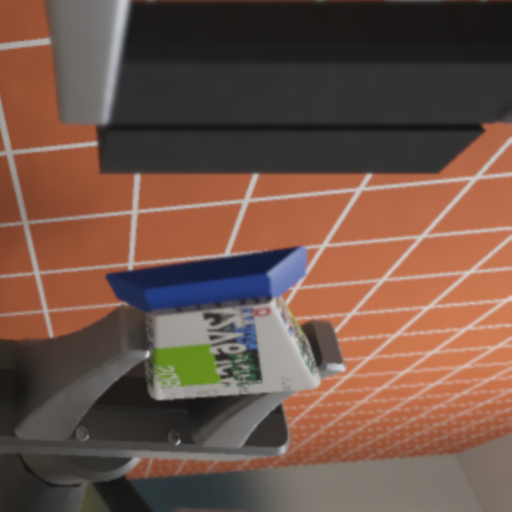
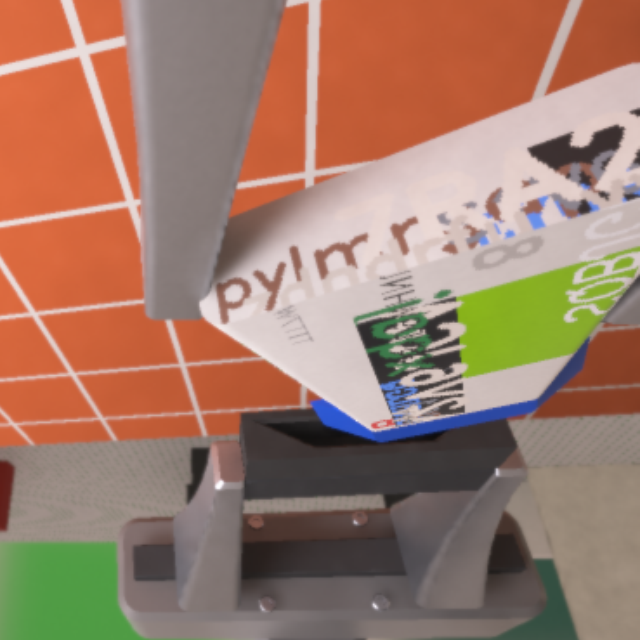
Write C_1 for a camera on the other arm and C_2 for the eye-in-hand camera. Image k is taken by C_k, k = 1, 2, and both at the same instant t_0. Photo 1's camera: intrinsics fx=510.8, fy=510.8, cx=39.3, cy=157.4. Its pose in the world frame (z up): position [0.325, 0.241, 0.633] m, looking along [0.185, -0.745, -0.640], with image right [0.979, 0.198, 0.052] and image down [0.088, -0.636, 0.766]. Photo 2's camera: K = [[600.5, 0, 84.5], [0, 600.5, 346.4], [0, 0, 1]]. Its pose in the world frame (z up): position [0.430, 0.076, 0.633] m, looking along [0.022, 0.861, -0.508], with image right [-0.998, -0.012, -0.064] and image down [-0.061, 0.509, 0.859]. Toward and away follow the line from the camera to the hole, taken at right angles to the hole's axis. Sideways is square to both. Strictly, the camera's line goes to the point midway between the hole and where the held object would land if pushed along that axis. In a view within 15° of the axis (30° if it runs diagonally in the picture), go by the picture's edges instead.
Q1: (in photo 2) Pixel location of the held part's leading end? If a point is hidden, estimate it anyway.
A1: [448, 415]

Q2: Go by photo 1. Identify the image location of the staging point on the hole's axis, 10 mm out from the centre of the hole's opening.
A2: [239, 180]

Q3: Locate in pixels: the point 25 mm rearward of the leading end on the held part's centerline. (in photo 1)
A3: [215, 323]

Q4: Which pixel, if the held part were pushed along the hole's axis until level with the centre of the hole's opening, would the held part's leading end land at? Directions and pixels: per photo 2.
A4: [410, 475]

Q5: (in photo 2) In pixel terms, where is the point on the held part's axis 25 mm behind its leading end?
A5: [435, 347]

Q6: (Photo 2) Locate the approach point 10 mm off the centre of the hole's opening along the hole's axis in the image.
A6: [381, 404]

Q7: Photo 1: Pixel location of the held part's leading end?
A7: [201, 270]

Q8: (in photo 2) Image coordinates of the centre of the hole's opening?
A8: [370, 428]

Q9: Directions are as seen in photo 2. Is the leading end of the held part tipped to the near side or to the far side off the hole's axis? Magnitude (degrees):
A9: 15.7 degrees to the far side

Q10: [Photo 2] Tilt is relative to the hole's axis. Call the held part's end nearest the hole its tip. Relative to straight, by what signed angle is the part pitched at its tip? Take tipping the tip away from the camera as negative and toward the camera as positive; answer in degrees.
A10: -15.7°

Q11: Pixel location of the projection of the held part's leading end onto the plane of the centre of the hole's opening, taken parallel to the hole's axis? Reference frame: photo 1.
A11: [244, 201]

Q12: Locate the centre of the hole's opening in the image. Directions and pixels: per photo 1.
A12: [259, 144]

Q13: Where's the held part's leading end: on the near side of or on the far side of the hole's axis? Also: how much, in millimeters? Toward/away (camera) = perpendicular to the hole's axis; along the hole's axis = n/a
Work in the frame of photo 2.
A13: 5.7 mm to the near side

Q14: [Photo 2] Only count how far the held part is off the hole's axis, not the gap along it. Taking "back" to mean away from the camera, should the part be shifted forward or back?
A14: back

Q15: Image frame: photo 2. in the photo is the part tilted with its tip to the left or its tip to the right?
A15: right

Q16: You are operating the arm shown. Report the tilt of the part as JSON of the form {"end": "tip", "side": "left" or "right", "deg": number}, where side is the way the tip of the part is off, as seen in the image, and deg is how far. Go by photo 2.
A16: {"end": "tip", "side": "right", "deg": 13.6}

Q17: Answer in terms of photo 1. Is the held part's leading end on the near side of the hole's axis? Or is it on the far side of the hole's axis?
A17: Near side

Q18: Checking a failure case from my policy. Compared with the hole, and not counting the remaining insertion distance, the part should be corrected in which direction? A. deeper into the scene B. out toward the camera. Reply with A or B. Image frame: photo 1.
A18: A
